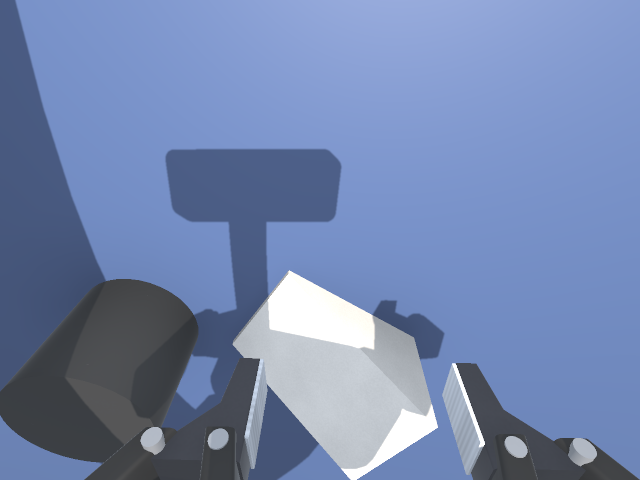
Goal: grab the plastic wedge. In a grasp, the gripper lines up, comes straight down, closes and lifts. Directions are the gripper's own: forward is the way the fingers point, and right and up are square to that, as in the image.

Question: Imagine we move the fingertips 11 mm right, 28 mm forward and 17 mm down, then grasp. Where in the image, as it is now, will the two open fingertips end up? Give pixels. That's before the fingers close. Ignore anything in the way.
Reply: (308, 341) and (446, 344)

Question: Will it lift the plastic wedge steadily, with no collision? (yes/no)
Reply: no
